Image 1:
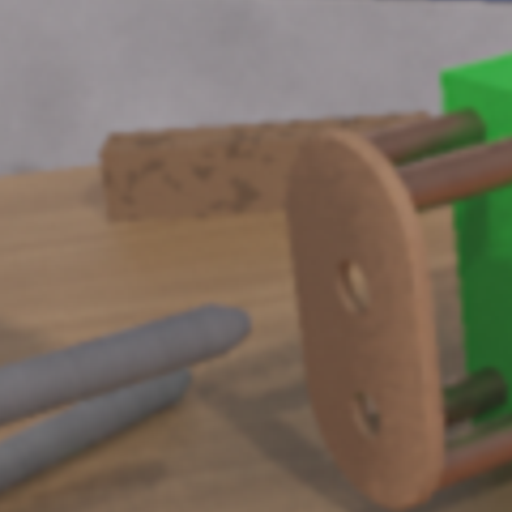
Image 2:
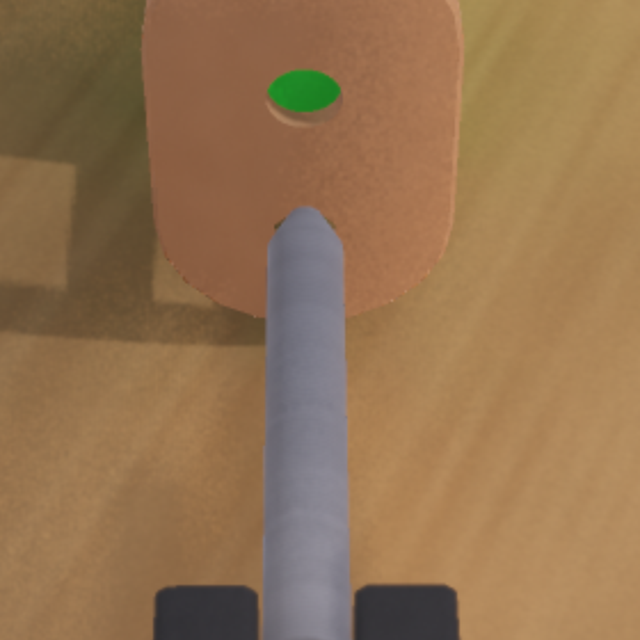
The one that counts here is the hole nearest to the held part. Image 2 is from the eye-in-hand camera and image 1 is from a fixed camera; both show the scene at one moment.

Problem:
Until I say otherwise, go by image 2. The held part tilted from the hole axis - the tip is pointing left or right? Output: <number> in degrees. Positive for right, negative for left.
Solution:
0
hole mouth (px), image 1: (352, 287)
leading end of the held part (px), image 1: (245, 320)
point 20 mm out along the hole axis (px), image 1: (183, 340)
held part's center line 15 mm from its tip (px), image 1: (112, 362)
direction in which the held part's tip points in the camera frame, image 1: [0.76, -0.29, 0.58]
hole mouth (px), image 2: (304, 98)
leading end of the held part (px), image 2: (305, 219)
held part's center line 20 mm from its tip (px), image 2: (305, 433)
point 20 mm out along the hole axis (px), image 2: (305, 290)
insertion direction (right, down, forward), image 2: [-0.01, -0.73, 0.69]
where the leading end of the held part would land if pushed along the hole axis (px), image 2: (304, 98)
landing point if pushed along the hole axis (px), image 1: (352, 287)

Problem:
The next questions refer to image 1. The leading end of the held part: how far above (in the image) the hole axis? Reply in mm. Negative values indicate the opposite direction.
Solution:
0
